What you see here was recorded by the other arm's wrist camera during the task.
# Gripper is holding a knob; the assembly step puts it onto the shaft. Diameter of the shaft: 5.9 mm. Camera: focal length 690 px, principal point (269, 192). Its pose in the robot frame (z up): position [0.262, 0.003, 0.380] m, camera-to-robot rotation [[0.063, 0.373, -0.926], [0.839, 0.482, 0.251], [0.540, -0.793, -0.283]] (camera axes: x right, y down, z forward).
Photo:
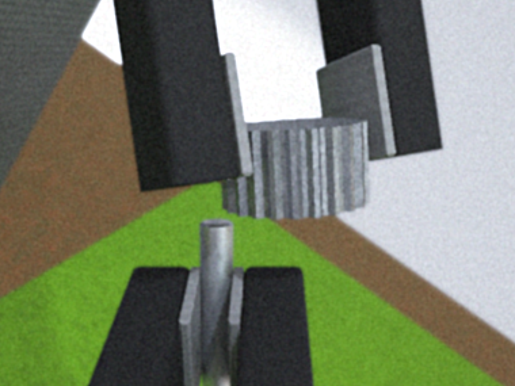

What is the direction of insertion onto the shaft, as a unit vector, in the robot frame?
[0.23, 0.51, -0.83]

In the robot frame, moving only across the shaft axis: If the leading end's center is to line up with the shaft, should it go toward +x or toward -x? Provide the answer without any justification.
-x

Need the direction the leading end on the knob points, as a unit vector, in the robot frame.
[0.21, 0.56, -0.80]

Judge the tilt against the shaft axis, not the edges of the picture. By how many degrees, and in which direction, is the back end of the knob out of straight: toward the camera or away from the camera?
2°, toward the camera

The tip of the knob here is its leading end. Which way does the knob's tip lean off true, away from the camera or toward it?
Away

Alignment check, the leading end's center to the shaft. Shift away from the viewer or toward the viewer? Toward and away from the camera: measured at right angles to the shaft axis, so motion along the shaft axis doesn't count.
away
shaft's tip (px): (216, 221)
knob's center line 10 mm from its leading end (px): (293, 144)
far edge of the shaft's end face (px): (216, 218)
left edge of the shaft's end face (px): (202, 221)
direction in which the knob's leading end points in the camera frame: [0.05, 0.98, 0.18]
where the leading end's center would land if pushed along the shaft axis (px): (295, 225)
